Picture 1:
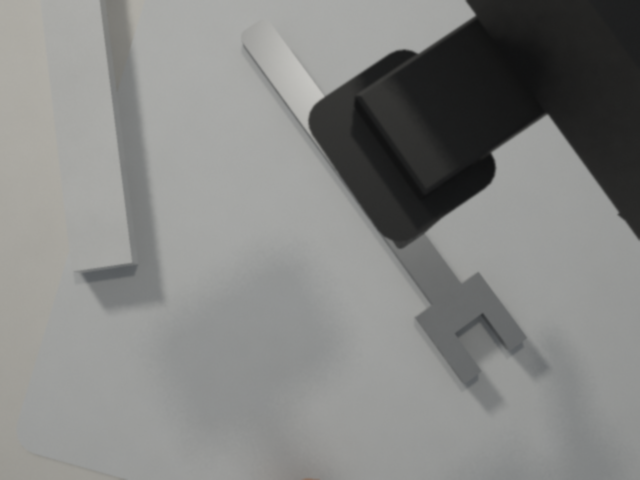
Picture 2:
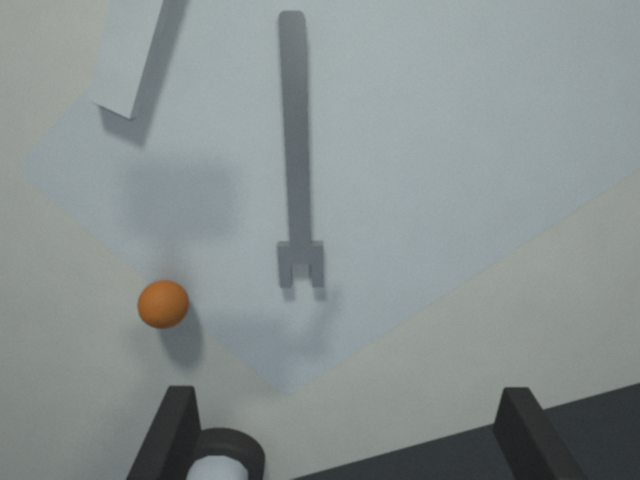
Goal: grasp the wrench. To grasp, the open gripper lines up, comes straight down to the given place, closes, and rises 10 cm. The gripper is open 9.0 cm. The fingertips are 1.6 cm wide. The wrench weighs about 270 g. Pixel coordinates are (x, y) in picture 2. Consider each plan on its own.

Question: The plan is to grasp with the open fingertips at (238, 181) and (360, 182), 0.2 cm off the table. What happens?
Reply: It's held firmly, and lifts cleanly.

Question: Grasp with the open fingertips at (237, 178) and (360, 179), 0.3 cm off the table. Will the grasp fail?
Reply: No

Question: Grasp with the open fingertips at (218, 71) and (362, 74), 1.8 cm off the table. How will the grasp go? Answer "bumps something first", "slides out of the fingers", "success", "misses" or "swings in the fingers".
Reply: misses

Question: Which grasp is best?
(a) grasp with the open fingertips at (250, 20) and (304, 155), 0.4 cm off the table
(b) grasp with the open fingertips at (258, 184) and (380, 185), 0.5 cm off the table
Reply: (b)

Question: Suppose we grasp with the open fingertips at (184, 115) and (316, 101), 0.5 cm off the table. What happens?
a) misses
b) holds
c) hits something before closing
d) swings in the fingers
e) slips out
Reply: b

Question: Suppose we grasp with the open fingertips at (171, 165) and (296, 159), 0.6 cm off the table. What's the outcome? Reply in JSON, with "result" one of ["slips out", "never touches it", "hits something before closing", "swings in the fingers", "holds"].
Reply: {"result": "hits something before closing"}

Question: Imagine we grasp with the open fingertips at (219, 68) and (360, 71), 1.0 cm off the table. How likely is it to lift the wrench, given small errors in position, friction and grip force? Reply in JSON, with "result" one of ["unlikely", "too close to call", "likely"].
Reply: {"result": "too close to call"}
